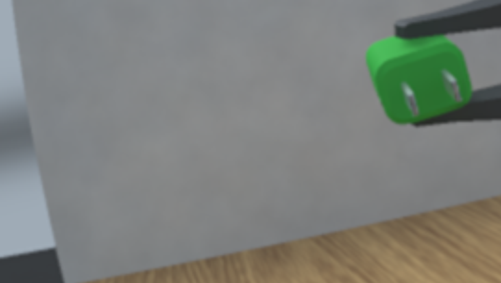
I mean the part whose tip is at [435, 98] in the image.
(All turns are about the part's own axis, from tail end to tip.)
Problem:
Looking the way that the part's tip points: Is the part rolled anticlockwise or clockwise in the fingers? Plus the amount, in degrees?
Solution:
12° clockwise
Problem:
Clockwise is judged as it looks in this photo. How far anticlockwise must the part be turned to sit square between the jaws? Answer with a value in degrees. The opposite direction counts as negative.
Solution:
-12
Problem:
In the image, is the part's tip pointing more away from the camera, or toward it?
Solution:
Toward
